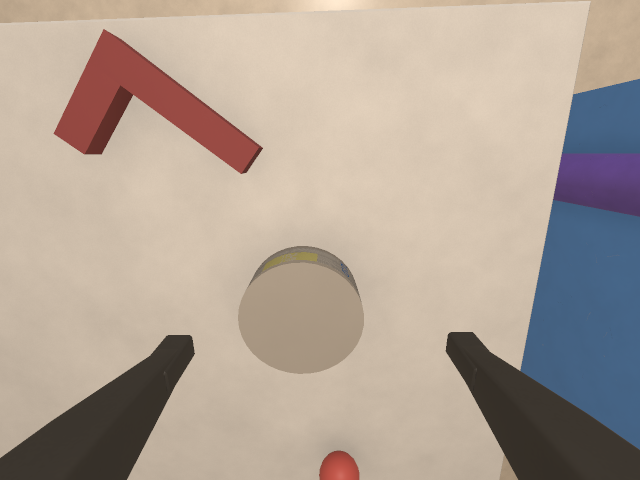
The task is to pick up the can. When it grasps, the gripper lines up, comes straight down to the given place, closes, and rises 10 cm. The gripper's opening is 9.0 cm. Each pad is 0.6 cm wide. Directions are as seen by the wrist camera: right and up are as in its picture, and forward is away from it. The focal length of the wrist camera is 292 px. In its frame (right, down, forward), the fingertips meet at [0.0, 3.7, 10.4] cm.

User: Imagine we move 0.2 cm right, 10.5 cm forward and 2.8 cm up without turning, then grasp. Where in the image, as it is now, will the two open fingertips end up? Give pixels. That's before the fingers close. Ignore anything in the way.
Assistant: [259, 253] and [385, 252]

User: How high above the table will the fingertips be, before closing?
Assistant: 1.0 cm

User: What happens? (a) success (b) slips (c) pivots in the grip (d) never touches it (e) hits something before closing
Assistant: b
